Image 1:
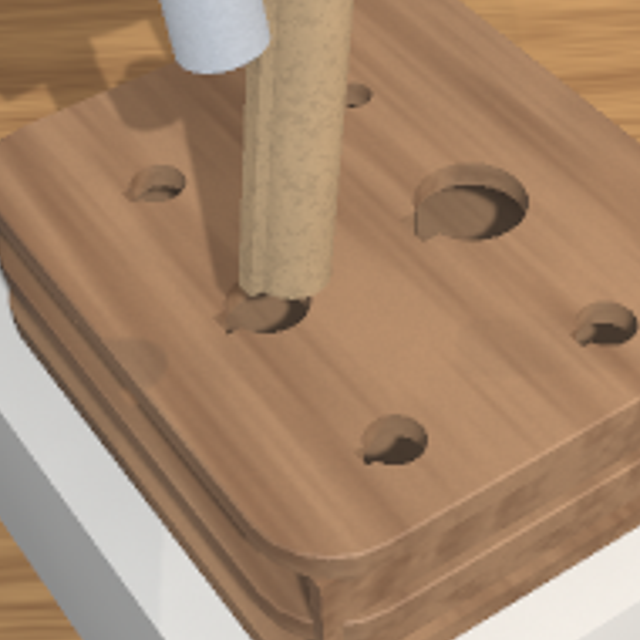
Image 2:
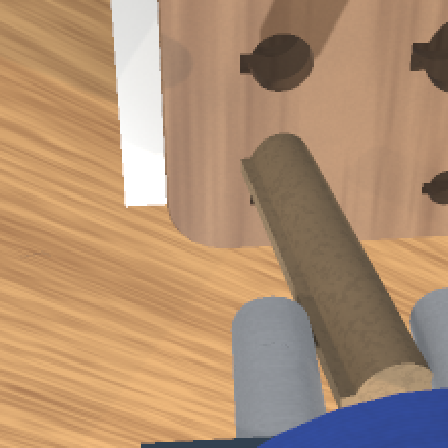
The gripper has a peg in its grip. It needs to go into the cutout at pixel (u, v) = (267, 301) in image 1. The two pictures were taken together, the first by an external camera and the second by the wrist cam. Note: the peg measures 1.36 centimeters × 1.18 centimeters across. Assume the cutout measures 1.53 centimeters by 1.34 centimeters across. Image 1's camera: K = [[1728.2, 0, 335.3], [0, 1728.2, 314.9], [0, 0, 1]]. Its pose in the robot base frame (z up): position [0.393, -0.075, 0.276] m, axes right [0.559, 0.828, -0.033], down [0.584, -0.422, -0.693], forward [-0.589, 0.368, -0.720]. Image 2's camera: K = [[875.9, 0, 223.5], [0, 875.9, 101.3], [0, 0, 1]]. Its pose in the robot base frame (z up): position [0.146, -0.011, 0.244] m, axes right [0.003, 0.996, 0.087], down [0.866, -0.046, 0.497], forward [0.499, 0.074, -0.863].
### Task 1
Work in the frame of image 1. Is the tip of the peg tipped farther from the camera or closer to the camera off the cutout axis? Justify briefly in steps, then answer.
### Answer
Tip at (289, 271)
30 mm back along its center line: (300, 97)
If it were straight, that would be at (277, 107)
The difference has a component of 9.7 px farther from the camera
At about 4.86 px/mm, that's 9.7 / 4.86 = 2.0 mm
Its rear end leans asin(2.0 / 30) = 4° that way, so its tip points closer to the camera
Answer: closer
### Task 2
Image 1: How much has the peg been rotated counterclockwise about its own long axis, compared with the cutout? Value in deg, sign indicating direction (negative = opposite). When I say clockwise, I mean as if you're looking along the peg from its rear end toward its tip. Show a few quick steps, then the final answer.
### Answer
Across its tip, its midline runs from (250, 288) to (328, 255)
Matched to the cutout, that would run from (249, 287) to (329, 256)
So it's rolled about 2° counterclockwise
Answer: 2
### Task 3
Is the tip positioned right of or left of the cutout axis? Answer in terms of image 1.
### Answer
right
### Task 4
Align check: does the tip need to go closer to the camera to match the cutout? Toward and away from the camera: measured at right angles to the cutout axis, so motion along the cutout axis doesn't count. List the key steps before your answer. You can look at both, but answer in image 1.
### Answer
Image 1: tip at (289, 271), cutout at (267, 301)
Image 2: tip at (279, 159), cutout at (281, 62)
Let g be the gap along the axis, d the offset away from image 1's camera, and s the offset to the right in image 1
s ≈ 3.6 mm
In image 1 it looks 4.0 mm out along the axis: 0.7 g + 0.71 d - 0.01 s = 4.0
In image 2 it looks 17.8 mm out along the axis: 0.48 g - 0.6 d + 0.64 s = 17.8
Solving: g = 17.6 mm, d = -11.7 mm
Answer: no
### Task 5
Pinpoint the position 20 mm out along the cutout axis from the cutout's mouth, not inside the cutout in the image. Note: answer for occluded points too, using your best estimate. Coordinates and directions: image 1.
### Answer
(259, 206)
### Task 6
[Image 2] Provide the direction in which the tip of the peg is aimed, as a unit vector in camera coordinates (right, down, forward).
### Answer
[-0.21, -0.48, 0.85]
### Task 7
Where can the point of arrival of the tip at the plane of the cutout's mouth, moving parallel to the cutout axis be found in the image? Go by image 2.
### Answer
(268, 113)
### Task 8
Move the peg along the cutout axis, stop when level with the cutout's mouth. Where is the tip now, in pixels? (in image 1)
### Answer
(296, 355)
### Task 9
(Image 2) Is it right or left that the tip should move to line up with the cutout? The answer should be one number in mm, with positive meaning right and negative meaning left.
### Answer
5.6
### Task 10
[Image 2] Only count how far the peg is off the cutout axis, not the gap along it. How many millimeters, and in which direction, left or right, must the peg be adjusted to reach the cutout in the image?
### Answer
5.6 mm, right
